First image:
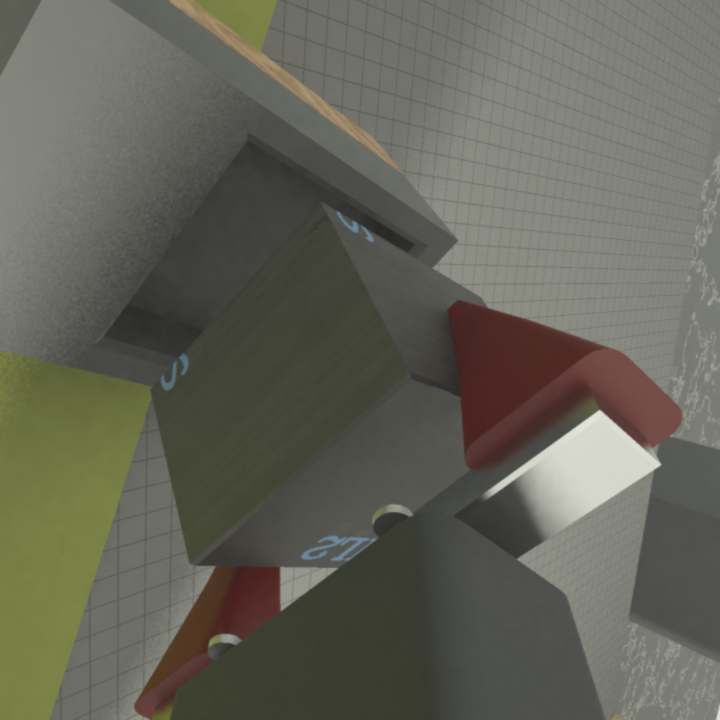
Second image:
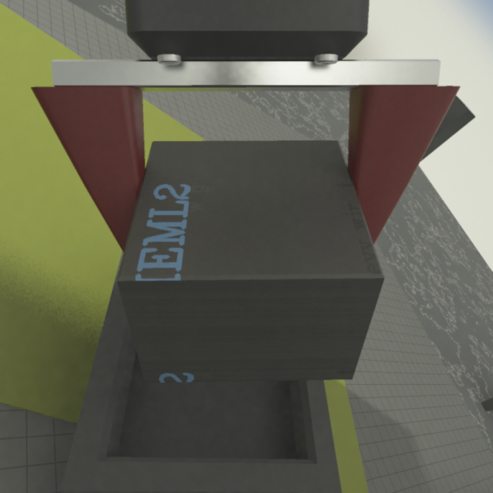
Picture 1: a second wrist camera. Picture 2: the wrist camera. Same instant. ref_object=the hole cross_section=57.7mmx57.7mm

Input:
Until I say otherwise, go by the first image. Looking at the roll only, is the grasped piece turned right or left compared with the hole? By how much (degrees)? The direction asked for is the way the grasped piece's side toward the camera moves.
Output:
0°

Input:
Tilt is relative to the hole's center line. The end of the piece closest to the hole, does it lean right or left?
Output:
It leans right.

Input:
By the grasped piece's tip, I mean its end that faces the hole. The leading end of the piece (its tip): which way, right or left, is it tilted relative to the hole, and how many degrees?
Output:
Right, 4°

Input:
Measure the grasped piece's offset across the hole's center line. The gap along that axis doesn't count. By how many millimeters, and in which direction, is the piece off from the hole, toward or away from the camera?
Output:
8.3 mm toward the camera

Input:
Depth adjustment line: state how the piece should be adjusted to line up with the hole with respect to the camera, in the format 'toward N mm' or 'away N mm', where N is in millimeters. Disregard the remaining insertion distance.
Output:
away 8.3 mm

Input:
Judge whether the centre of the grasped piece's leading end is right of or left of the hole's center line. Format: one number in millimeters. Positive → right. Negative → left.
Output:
5.8

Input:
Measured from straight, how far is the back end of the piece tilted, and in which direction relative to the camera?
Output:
2°, away from the camera
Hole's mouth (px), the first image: (271, 292)
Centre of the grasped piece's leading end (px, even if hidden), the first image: (324, 338)
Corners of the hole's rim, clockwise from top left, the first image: (250, 145), (418, 249), (286, 393), (104, 342)
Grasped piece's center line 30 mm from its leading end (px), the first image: (376, 455)
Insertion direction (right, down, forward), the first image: [-0.40, -0.70, 0.59]
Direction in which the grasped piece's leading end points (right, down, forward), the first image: [-0.35, -0.75, 0.56]
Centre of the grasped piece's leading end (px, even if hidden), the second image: (246, 302)
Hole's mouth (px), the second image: (212, 365)
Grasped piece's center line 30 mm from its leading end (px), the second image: (247, 225)
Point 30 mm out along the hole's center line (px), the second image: (215, 308)
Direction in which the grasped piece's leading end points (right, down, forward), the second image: [-0.01, 0.73, 0.68]
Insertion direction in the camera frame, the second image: [-0.08, 0.73, 0.68]
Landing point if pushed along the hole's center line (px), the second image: (239, 355)
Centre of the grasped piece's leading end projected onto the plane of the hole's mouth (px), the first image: (281, 259)

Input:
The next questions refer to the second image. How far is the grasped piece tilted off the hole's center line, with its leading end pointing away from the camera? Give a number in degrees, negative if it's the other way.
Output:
0
